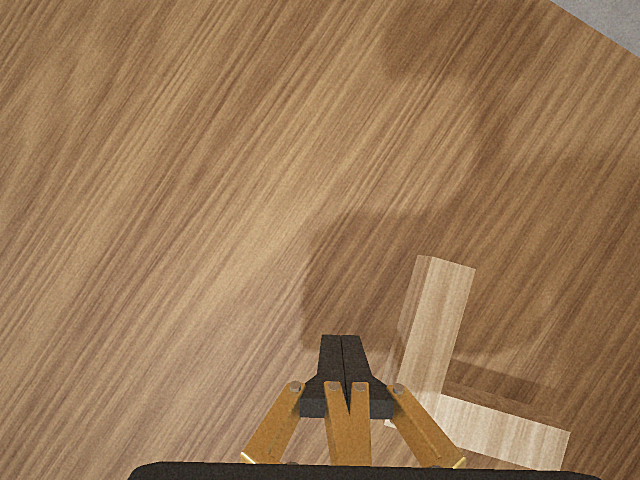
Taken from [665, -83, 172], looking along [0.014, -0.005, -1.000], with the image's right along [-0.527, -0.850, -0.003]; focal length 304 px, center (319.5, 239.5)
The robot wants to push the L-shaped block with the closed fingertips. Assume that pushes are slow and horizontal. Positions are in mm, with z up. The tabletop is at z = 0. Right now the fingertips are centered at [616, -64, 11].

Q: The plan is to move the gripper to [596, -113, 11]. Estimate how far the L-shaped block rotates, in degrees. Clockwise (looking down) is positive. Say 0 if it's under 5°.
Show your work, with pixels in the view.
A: The push goes from [340, 342] to [440, 326].
In the view, it goes mostly right.
The center of mass is at [450, 375].
The push's line passes above the center of mass.
Pushing right, above the center of mass, turns it clockwise.
Answer: 24

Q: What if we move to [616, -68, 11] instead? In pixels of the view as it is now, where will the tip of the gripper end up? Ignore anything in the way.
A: [346, 338]

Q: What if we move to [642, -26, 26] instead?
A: [246, 348]

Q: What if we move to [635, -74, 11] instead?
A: [337, 300]

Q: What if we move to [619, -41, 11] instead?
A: [300, 361]
